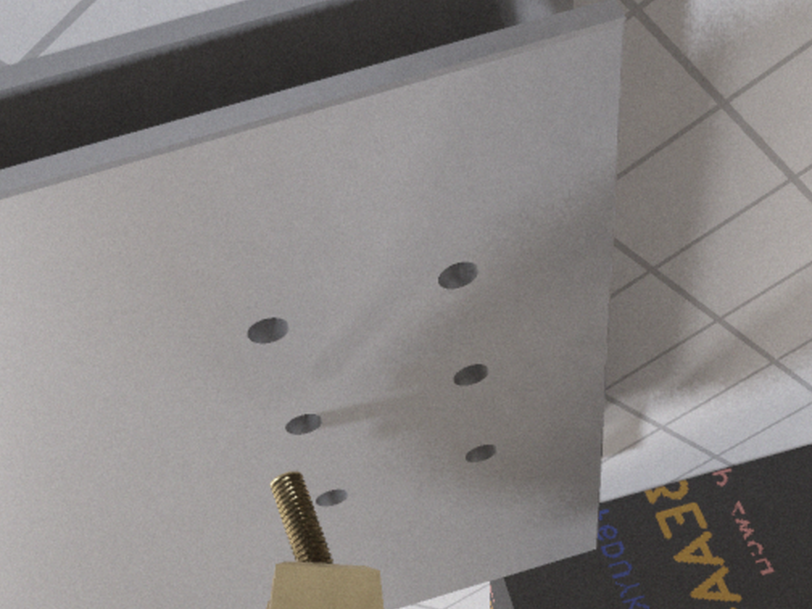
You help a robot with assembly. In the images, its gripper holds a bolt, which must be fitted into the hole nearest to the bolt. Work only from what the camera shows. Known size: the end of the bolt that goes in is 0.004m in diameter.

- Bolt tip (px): (285, 479)
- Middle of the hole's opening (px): (304, 424)
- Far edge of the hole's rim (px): (306, 433)
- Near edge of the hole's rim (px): (302, 414)
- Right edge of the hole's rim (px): (322, 419)
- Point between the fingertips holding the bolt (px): (320, 585)
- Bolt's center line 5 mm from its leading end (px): (299, 518)
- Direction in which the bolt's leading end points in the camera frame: [-0.35, -0.76, 0.55]
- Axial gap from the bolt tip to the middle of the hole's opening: 6 mm
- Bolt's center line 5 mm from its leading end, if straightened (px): (294, 519)
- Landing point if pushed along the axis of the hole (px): (275, 431)
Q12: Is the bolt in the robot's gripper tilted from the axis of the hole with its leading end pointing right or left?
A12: Left
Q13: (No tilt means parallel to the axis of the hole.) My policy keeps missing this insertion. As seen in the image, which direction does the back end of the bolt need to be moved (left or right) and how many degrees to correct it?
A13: Left, 6 degrees
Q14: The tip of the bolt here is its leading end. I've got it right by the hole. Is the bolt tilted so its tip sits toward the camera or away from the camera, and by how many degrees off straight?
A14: Tip toward the camera, 4°
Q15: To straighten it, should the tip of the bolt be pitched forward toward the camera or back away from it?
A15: The tip should be pitched back away from the camera.
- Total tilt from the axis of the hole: 7°
